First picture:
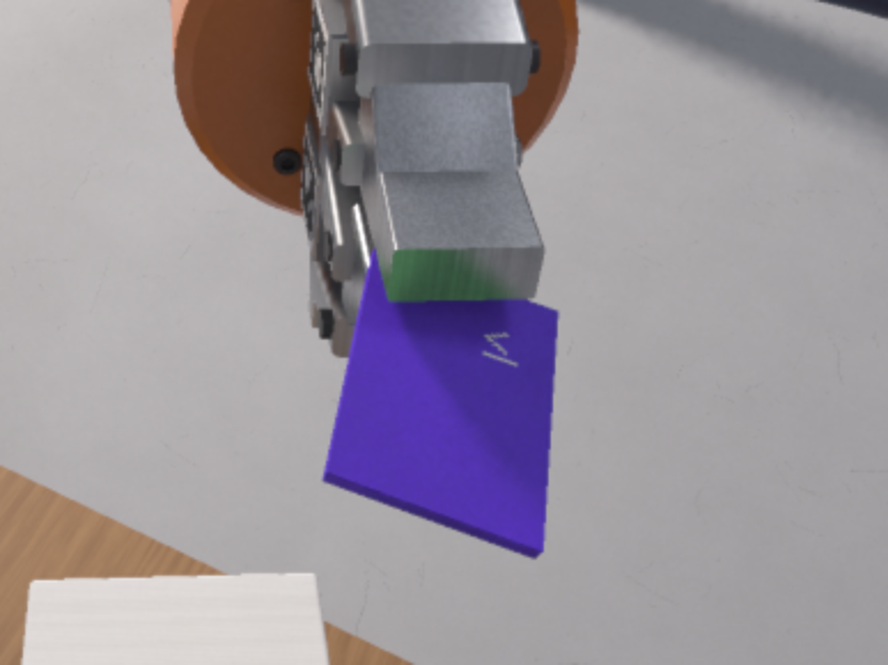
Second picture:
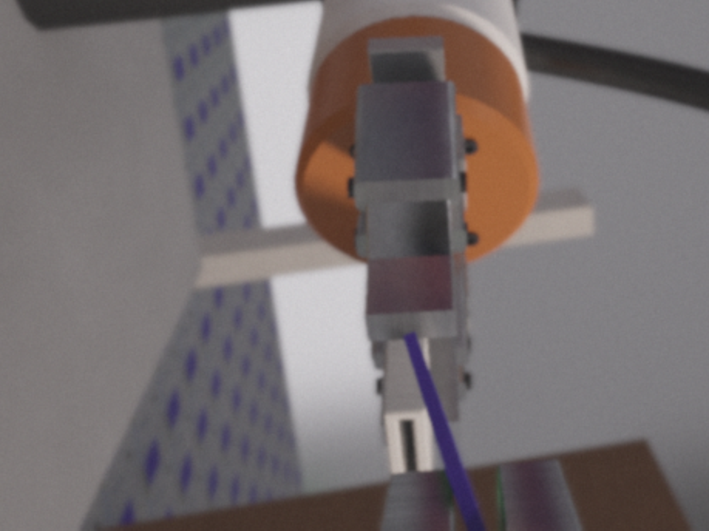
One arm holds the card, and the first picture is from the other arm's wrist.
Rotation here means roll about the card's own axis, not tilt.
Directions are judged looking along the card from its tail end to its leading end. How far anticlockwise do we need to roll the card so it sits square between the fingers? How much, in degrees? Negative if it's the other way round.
-14
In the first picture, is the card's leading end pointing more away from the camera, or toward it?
toward
